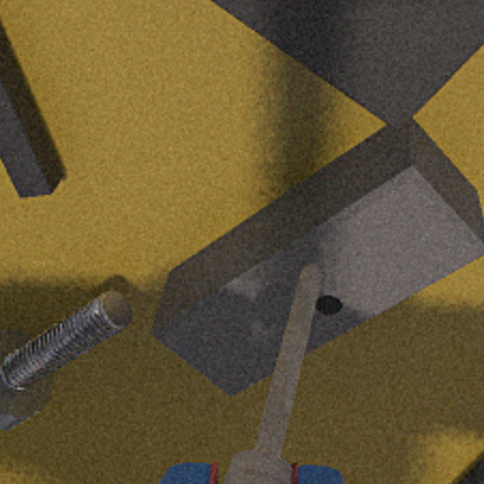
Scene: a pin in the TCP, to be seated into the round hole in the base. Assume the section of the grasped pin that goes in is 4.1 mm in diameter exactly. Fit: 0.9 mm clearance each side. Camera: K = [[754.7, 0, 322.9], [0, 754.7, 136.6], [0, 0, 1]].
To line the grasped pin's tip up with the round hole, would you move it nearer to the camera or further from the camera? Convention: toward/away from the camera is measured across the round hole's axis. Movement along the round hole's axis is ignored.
further
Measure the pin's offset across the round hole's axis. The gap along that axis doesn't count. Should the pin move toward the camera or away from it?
away
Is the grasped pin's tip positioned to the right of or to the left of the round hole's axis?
left
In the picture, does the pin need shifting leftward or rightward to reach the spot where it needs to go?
It needs shifting rightward.
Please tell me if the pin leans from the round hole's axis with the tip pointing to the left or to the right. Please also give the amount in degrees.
right, 6°
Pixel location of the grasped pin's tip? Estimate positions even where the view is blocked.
[313, 266]
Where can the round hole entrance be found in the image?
[328, 305]
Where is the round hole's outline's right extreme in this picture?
[342, 306]
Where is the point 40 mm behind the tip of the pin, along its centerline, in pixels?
[269, 443]
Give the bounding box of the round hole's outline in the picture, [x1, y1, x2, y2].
[315, 295, 342, 315]
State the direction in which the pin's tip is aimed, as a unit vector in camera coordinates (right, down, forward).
[0.15, -0.51, 0.84]
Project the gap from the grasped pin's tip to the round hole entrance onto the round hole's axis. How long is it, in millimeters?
7.1 mm
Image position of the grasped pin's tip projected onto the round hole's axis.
[327, 330]
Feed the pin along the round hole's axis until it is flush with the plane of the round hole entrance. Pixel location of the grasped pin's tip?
[315, 242]
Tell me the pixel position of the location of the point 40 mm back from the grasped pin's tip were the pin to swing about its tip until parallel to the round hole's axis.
[298, 446]
